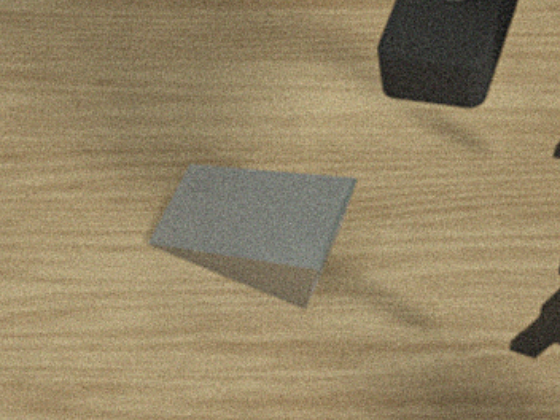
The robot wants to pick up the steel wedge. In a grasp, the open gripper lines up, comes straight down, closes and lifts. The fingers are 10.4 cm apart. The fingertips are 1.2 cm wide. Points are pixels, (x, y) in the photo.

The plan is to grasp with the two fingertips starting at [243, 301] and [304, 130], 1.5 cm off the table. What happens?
It's held firmly, and lifts cleanly.
